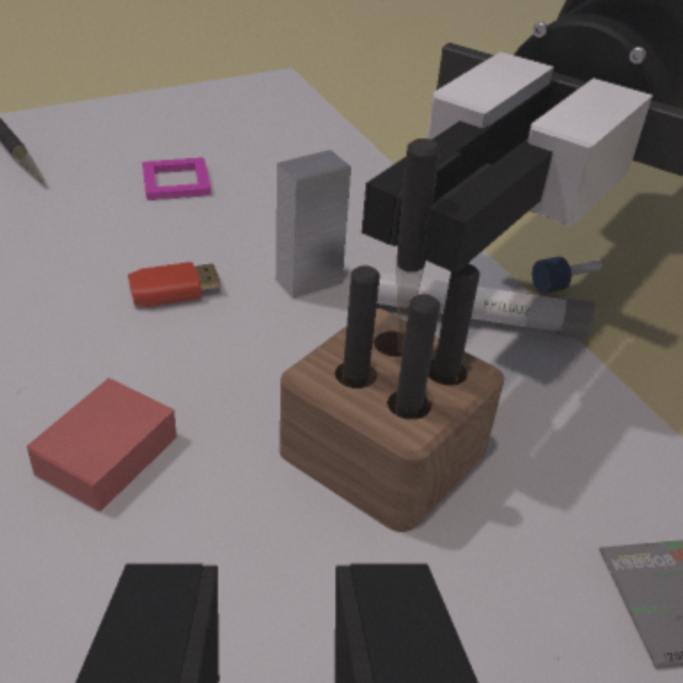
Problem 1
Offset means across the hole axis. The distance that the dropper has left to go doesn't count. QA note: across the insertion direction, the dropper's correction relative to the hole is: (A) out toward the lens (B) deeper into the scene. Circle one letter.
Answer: B
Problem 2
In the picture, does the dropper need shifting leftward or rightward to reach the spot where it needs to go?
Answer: It needs shifting leftward.
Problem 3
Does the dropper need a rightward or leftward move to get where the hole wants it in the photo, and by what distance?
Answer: Leftward, 2.6 mm
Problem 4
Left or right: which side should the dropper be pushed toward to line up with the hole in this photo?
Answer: left
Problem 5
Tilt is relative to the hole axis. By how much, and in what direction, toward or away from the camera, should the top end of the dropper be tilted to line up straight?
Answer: 3° away from the camera
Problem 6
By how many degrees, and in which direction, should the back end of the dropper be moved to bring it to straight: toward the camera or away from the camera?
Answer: 3°, away from the camera
